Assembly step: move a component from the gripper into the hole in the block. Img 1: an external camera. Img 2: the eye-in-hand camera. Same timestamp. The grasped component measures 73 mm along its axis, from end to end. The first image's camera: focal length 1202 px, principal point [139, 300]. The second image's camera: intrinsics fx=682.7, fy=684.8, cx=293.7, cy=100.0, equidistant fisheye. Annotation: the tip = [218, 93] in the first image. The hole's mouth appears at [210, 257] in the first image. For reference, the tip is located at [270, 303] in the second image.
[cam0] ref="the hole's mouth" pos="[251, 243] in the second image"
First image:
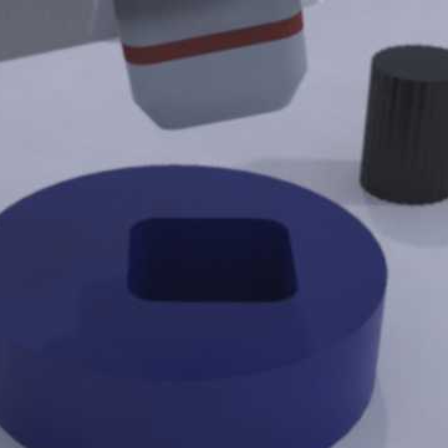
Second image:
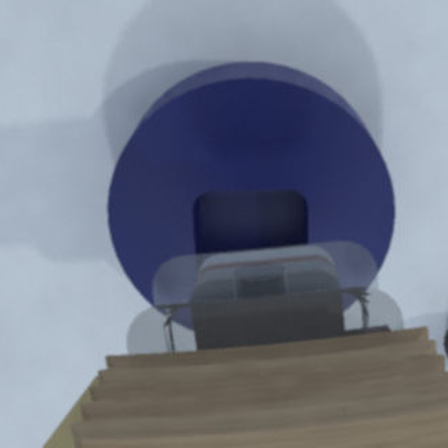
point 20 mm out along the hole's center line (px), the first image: [213, 161]
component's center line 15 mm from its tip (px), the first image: [206, 12]
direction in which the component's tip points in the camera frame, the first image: [0.18, 0.82, 0.54]
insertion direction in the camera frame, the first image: [0.01, 0.84, 0.54]
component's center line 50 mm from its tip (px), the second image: [272, 410]
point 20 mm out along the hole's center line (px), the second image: [251, 278]
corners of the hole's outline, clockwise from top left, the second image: [191, 191], [307, 188], [308, 290], [198, 293]
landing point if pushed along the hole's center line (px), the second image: [267, 245]
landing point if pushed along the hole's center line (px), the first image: [214, 246]
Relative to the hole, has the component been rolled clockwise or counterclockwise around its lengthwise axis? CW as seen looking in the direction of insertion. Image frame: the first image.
counterclockwise
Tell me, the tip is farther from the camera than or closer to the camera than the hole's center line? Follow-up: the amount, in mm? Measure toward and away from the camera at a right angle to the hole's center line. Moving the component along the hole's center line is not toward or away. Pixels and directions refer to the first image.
farther, 4.3 mm
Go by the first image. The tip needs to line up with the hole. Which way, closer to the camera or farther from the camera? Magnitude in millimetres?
closer, 4.3 mm
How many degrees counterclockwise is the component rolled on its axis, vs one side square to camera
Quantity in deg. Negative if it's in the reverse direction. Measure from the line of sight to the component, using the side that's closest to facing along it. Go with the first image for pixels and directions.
3
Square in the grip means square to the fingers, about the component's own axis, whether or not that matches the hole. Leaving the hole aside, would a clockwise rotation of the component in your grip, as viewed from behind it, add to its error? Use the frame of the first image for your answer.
No
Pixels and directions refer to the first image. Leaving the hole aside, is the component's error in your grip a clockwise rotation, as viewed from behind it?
No
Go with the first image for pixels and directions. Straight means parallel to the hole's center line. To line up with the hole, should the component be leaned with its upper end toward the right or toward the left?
Its upper end should be leaned toward the right.
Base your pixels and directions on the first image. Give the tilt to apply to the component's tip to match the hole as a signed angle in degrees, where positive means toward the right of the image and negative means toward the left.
-10°
